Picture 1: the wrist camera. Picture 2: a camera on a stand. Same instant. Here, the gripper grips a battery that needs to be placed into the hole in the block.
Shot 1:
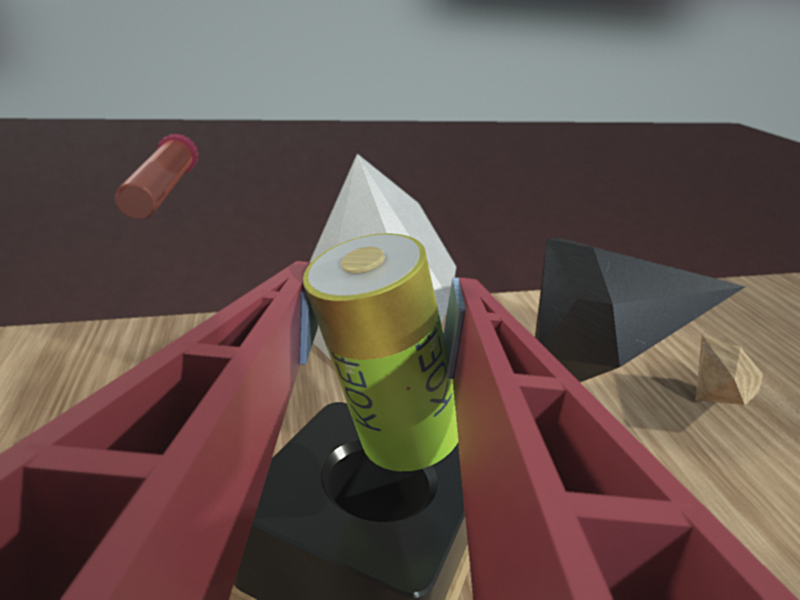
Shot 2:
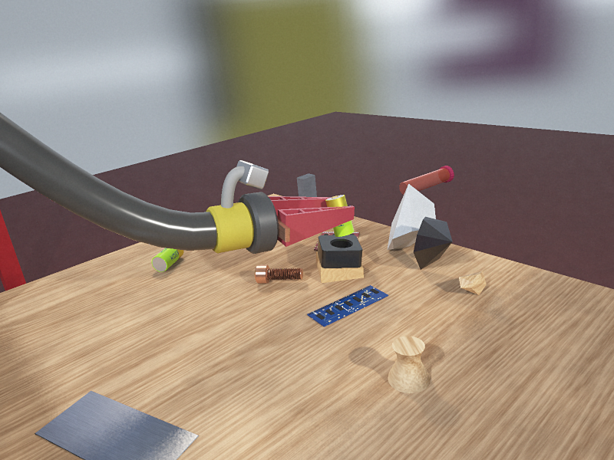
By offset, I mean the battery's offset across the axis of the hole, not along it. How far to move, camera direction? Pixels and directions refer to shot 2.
5.8 mm away from the camera.

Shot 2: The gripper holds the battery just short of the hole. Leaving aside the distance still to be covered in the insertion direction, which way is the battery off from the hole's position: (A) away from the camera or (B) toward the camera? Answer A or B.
B

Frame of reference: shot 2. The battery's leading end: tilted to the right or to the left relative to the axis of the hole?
Right

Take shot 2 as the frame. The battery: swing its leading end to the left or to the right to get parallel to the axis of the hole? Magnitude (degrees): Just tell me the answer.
Left, 17.5°

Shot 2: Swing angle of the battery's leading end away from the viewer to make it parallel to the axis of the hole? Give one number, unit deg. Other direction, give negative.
10.1

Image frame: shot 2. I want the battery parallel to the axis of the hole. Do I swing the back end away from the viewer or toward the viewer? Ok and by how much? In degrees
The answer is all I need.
Toward, 10.1°
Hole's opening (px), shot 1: (379,476)
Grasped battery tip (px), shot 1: (411,430)
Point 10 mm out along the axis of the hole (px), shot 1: (383,446)
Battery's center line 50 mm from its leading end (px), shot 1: (363,262)
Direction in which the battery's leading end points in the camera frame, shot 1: [0.21, 0.82, 0.53]
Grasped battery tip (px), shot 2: (344,233)
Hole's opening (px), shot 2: (341,243)
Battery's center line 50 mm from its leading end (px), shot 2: (335,197)
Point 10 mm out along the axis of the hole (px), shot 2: (341,236)
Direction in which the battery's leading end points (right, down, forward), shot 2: [0.26, 0.95, 0.18]
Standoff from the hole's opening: 16.1 mm
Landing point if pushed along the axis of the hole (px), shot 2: (344,245)
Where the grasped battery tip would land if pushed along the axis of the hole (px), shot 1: (405,479)

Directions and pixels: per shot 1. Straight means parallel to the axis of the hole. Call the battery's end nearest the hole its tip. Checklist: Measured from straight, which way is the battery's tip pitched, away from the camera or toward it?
The tip is pitched 10.7° away from the camera.

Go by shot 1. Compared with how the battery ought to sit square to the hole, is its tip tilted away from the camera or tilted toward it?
Away from the camera
